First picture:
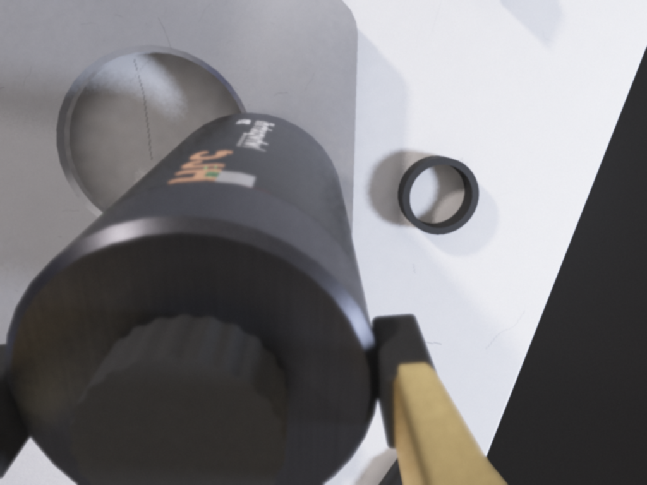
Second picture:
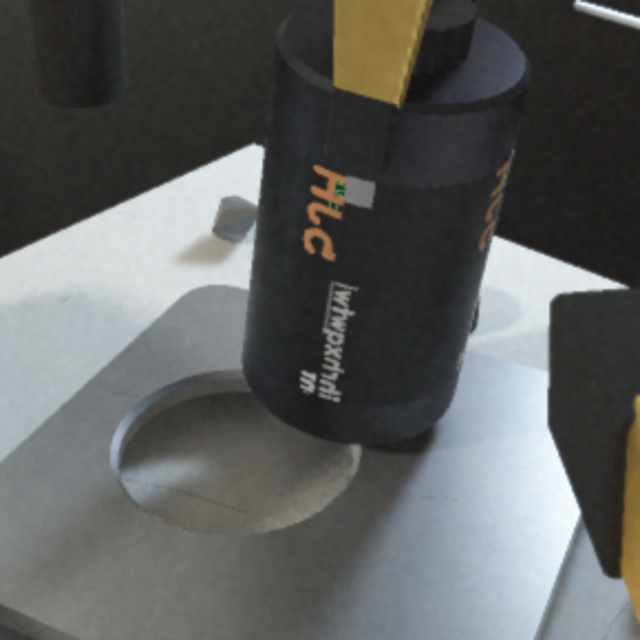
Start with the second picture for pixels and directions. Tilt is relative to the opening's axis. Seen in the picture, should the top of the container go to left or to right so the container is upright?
left

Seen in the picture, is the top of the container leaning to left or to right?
right

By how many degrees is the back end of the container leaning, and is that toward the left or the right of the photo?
6°, toward the right.

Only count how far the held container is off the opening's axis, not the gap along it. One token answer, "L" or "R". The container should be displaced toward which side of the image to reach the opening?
L

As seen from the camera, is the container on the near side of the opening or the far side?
far

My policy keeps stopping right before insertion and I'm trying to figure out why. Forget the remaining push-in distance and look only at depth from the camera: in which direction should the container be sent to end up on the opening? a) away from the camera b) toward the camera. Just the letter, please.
b

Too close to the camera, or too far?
Too far.

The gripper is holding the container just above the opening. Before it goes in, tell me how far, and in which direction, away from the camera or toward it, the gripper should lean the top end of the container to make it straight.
7 degrees, away from the camera

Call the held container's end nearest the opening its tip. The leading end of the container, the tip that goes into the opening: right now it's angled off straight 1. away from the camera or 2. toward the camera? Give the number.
1

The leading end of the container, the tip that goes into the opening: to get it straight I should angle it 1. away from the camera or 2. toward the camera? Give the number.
2
